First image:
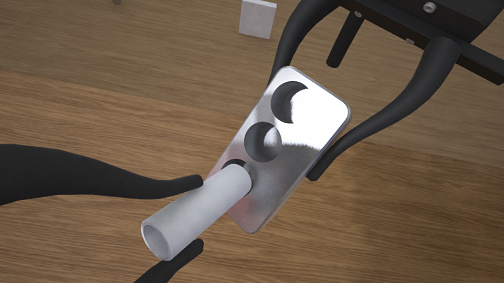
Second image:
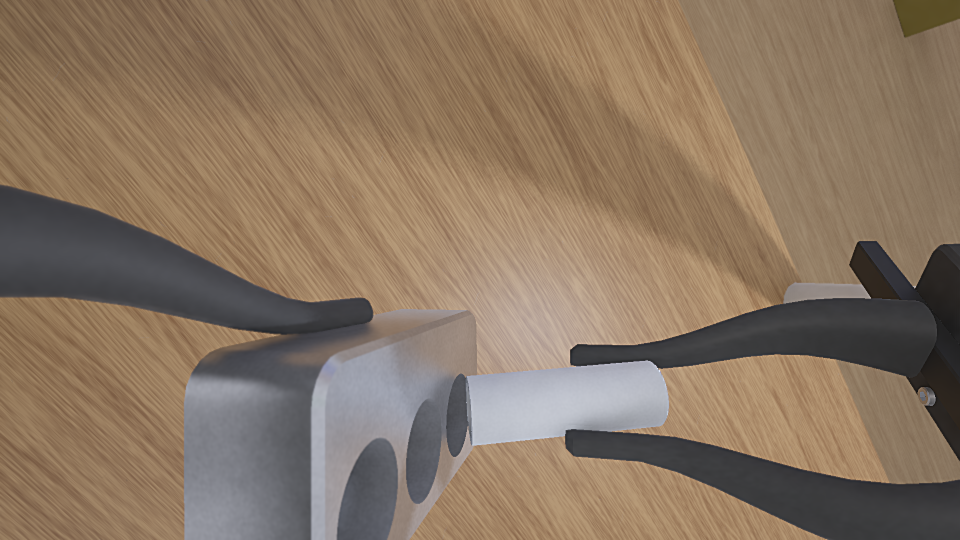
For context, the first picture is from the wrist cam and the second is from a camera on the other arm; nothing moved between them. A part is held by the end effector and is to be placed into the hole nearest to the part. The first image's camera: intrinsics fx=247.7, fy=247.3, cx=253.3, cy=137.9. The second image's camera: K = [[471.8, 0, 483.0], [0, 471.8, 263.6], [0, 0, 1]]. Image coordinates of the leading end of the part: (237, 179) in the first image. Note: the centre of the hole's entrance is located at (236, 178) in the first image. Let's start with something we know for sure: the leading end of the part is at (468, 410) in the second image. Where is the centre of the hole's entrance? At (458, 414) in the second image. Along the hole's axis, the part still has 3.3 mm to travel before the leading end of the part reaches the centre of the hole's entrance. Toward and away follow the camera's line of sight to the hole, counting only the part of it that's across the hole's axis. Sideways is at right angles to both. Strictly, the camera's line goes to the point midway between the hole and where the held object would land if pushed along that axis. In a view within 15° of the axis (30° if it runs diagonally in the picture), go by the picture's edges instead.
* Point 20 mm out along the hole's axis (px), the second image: (533, 419)
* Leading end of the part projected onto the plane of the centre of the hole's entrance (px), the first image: (240, 178)
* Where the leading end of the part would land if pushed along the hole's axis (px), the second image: (457, 409)
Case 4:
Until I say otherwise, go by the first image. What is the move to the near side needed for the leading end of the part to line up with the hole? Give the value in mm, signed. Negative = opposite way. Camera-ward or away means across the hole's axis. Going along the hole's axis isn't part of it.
-2.3
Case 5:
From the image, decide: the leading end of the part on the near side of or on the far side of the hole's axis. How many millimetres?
2.3 mm to the near side
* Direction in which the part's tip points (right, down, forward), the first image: [0.54, -0.32, 0.78]
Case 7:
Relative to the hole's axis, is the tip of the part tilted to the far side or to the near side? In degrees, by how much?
16° to the near side
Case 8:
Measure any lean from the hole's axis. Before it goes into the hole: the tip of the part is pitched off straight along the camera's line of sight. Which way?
Toward the lens
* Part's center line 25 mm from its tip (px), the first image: (204, 203)
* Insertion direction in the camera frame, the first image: [0.41, -0.01, 0.91]
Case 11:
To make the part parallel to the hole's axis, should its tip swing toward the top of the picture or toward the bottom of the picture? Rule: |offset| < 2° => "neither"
Down
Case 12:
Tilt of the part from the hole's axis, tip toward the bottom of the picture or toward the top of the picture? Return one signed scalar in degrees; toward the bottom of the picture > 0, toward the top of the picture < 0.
-13
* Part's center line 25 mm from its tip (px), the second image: (561, 401)
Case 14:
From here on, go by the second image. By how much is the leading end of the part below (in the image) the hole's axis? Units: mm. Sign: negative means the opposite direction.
-1.2
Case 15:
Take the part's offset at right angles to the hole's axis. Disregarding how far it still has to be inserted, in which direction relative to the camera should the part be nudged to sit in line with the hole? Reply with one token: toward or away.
away
